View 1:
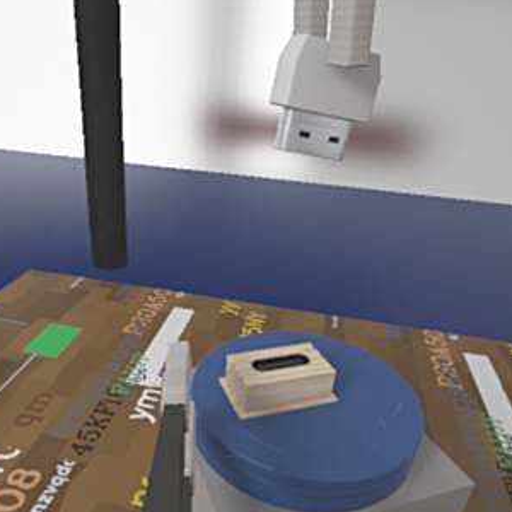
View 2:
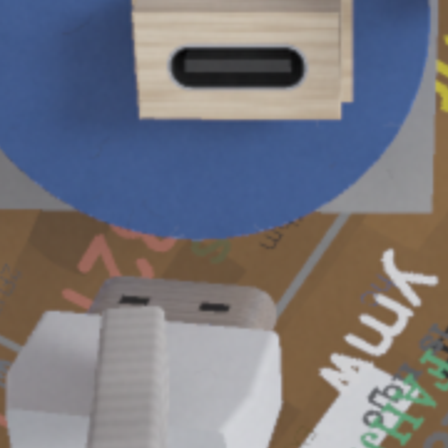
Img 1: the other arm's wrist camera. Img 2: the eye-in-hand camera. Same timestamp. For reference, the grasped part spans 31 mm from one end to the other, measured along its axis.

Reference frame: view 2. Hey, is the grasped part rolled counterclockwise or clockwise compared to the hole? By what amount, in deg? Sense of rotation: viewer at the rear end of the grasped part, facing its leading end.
1° counterclockwise
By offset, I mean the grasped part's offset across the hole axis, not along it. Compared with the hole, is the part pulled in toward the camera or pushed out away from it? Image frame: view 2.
Pushed out
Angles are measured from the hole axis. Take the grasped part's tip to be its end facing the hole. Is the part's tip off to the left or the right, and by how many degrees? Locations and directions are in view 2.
The right, 8°
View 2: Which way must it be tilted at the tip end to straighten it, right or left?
left
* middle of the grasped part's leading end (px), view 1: (308, 154)
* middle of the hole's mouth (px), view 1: (280, 362)
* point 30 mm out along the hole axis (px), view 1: (290, 294)
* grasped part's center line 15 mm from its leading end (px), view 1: (321, 103)
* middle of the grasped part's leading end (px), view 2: (187, 304)
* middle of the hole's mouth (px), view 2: (237, 67)
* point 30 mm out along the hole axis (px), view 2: (221, 137)
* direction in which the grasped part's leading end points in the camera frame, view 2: [0.22, -0.49, 0.84]
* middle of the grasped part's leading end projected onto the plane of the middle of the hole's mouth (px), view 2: (239, 72)
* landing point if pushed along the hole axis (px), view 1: (279, 361)
